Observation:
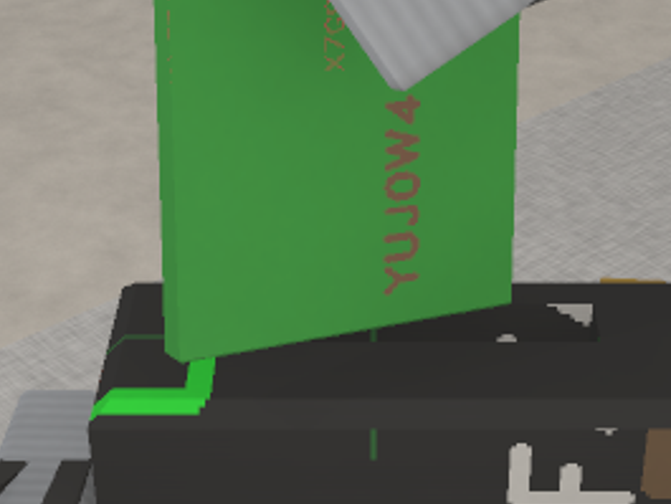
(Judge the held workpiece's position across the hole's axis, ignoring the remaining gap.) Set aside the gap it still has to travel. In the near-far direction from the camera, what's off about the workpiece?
It's too near the camera.
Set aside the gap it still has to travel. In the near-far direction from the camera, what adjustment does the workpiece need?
Move it farther from the camera.
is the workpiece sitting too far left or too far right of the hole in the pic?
too far left
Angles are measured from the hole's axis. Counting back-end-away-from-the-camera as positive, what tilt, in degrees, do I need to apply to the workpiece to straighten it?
-17 degrees
